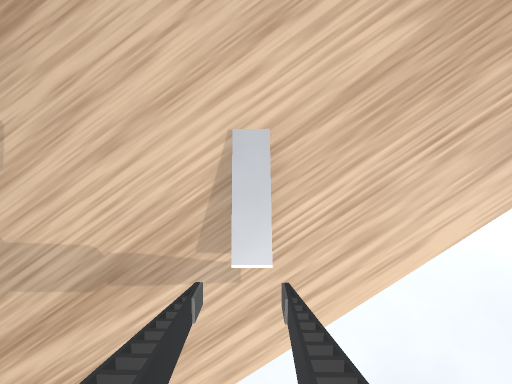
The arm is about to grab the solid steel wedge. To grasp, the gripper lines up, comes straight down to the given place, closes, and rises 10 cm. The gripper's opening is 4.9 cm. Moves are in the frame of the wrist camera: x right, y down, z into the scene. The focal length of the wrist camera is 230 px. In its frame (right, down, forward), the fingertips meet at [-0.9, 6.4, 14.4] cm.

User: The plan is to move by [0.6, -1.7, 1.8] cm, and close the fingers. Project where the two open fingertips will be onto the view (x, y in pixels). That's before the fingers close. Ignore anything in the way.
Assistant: [217, 257] and [287, 258]

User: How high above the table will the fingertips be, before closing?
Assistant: 0.9 cm

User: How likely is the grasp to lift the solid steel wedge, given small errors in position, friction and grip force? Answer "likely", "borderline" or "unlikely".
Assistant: likely

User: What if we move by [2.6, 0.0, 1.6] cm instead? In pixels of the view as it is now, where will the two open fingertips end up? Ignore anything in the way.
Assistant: [245, 282] and [315, 283]
